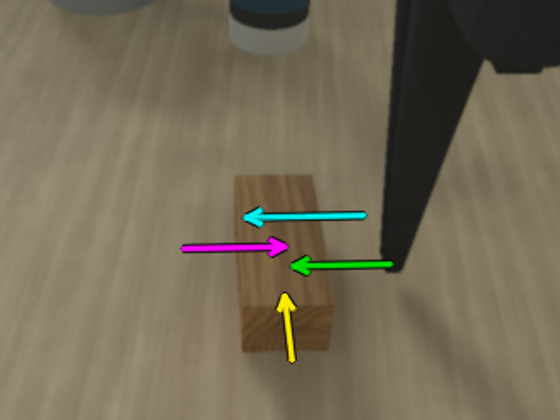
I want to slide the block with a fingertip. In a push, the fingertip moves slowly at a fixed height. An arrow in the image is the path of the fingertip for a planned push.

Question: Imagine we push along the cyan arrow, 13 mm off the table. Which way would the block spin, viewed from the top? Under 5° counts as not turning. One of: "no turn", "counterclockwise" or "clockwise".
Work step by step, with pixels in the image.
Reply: The push goes from [363, 215] to [246, 217].
In the image, it goes mostly left.
The center of mass is at [279, 258].
The push's line passes above the center of mass.
Pushing left, above the center of mass, turns it counterclockwise.
Answer: counterclockwise
